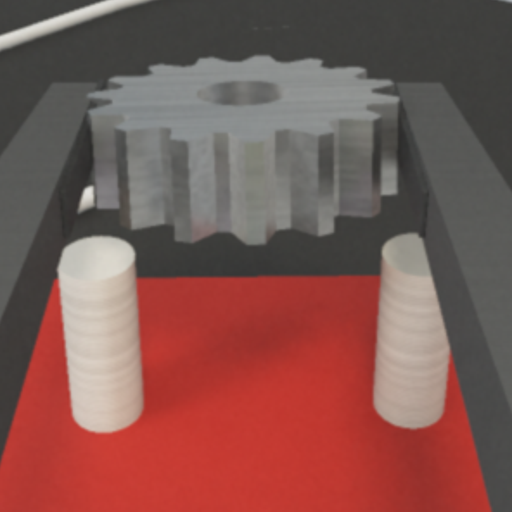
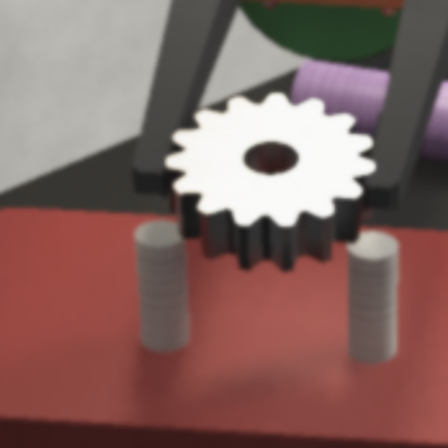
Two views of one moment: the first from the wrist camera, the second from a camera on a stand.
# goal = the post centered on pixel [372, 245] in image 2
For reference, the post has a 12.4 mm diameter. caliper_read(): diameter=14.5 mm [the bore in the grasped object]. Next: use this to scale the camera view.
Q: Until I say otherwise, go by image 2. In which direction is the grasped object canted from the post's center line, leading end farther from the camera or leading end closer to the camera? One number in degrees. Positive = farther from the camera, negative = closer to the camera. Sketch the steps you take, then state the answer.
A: If it were straight, the grasped object would be seen about 59° from end-on
It's seen about 50° from end-on
Its back end leans 59 - 50 = 9° closer to the camera, so its leading end points farther from the camera
Answer: 9
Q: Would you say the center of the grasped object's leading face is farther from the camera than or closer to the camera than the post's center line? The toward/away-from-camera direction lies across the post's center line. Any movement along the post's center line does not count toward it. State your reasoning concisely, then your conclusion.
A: Image 2: leading end at (272, 206), post at (372, 245)
Image 1: leading end at (244, 180), post at (96, 257)
Let g be the gap along the axis, d the offset away from image 2's camera, and s the offset to the right in image 2
s ≈ -24.5 mm
In image 2 it looks 9.2 mm out along the axis: 0.85 g + 0.52 d + 0.01 s = 9.2
In image 1 it looks 9.6 mm out along the axis: 0.83 g - 0.56 d + 0.04 s = 9.6
Solving: g = 11.9 mm, d = -1.3 mm
Answer: Closer
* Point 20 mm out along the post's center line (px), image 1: (87, 149)
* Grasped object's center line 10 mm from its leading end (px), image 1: (243, 121)
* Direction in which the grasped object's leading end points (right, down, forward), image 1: [0.02, 0.97, 0.25]
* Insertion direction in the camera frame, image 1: [0.00, 0.91, 0.40]
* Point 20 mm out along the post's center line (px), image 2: (373, 174)
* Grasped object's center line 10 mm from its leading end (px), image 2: (271, 173)
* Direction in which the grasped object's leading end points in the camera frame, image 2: [-0.02, 0.72, 0.70]
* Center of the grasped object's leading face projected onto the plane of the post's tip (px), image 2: (272, 248)
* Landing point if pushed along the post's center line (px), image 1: (245, 242)
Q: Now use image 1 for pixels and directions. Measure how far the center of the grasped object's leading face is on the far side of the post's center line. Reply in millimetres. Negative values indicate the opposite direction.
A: 1.7
